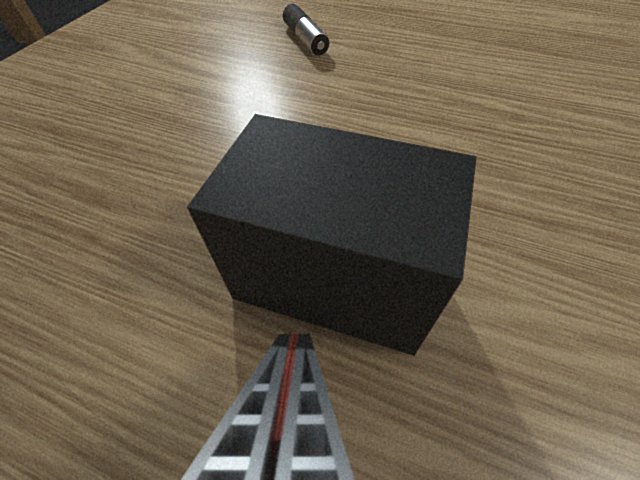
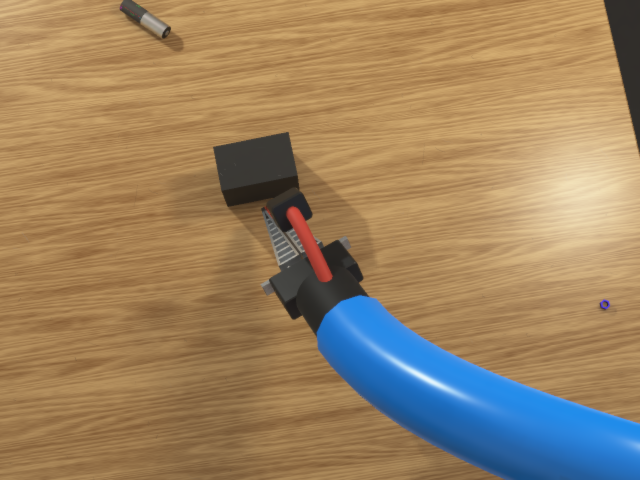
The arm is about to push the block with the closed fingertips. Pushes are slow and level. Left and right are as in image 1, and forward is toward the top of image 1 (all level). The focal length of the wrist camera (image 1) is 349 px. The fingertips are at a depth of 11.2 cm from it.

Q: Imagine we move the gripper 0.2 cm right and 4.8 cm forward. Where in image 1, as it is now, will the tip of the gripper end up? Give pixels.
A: (304, 230)

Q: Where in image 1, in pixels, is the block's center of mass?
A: (336, 237)

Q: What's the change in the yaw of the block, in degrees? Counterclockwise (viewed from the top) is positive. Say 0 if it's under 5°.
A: -20

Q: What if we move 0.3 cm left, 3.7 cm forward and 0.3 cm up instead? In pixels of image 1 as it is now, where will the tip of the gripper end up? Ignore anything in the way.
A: (292, 249)
